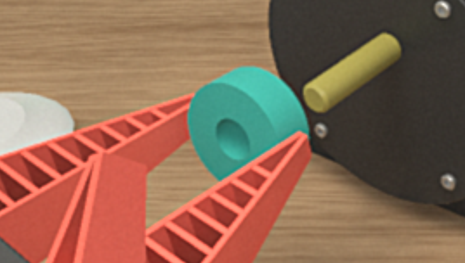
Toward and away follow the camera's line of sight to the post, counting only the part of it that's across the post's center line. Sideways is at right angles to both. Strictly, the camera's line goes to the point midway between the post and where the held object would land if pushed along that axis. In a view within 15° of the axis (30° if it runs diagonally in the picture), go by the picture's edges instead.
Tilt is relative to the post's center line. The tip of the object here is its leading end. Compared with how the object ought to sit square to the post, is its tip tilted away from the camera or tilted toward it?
Away from the camera

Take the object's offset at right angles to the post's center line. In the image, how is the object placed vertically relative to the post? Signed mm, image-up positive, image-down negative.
+3.6 mm

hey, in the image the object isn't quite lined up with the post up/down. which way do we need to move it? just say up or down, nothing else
down

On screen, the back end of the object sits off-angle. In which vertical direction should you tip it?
Down

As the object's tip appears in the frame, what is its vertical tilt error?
Tip tilted down

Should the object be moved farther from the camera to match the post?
Yes

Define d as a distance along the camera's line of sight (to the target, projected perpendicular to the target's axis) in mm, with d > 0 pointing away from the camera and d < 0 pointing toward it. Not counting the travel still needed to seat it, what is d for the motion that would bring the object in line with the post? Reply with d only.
2.7

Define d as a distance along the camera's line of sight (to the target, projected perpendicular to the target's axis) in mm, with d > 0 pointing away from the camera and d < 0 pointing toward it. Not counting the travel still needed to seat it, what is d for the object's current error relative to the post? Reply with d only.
-2.7
